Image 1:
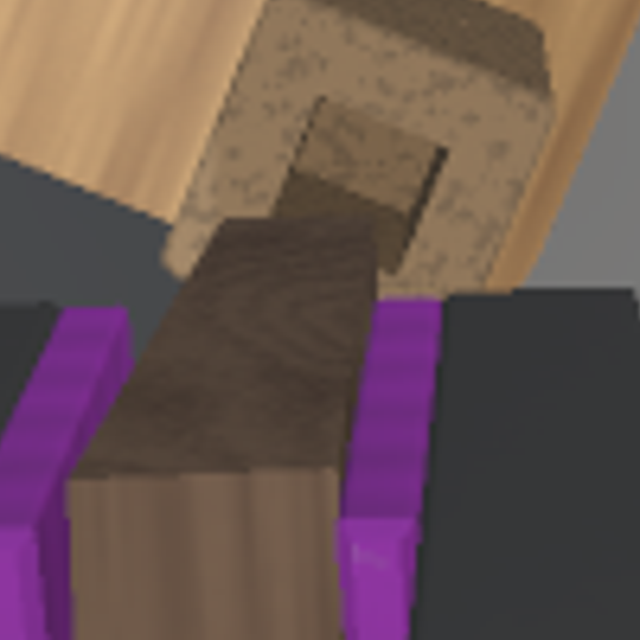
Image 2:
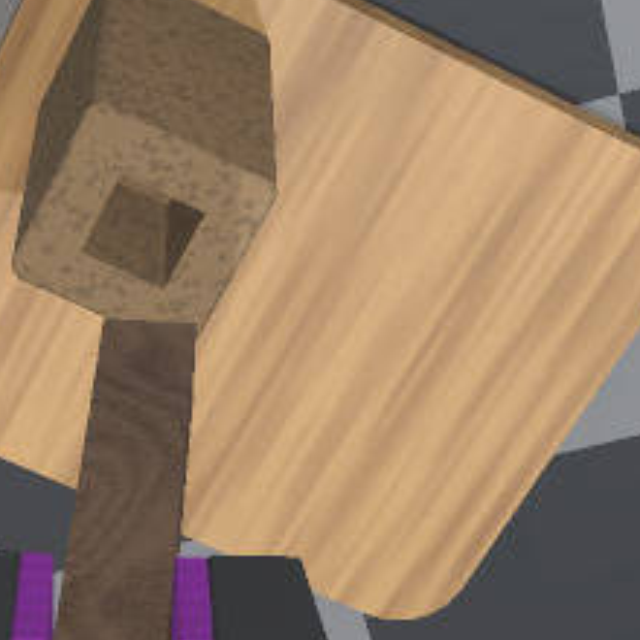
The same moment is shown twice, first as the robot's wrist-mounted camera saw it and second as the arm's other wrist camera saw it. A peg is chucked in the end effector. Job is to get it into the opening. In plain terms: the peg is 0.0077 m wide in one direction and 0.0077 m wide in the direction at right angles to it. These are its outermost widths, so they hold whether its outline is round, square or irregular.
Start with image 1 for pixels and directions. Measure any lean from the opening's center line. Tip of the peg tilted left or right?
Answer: Left
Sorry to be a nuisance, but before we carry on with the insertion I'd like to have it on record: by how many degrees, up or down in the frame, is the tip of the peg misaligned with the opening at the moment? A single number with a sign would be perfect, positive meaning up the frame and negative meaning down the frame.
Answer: -3°
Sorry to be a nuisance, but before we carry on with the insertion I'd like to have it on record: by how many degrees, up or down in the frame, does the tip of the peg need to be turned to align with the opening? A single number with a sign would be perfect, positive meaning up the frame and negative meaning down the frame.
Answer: +3°
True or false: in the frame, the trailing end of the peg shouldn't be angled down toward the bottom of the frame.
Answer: False
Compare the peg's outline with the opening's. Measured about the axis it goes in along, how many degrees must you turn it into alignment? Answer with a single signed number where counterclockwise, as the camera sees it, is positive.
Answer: -24 degrees
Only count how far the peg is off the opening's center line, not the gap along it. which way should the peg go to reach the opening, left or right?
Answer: right
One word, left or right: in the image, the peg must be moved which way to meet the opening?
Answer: right
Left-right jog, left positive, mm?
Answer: -1 mm
